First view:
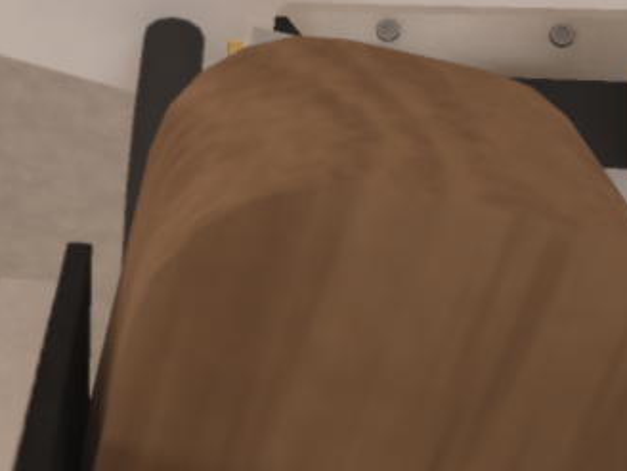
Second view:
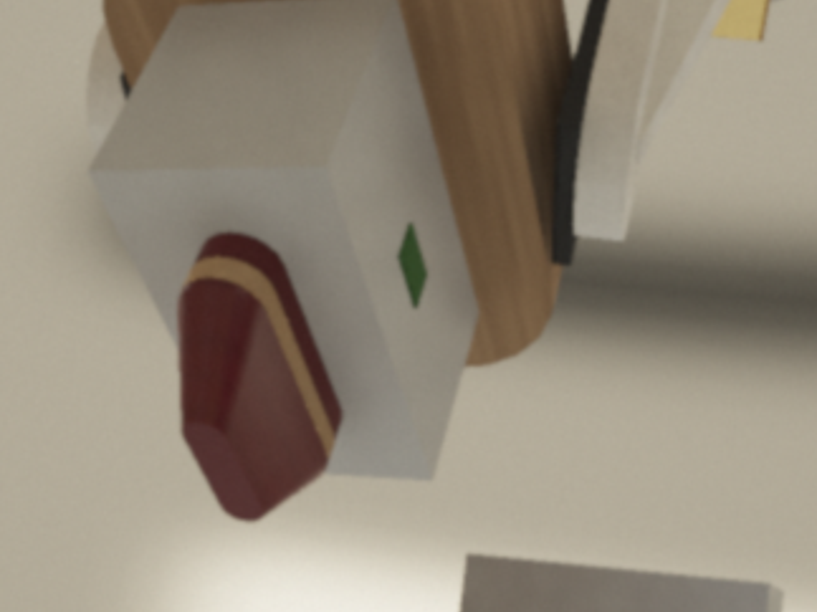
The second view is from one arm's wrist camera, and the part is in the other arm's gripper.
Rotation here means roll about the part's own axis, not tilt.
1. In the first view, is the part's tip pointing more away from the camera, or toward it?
away
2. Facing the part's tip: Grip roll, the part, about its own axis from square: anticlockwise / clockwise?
anticlockwise
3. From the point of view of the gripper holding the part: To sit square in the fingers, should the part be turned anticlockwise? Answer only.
yes
